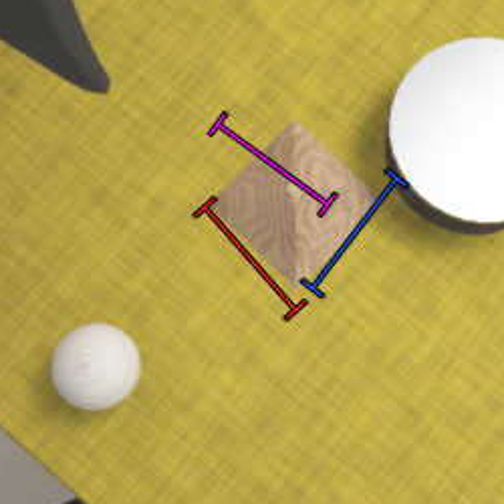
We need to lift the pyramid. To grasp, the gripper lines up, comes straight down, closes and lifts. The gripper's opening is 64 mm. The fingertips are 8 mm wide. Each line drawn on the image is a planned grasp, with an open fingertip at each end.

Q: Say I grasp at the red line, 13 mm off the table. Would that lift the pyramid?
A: No
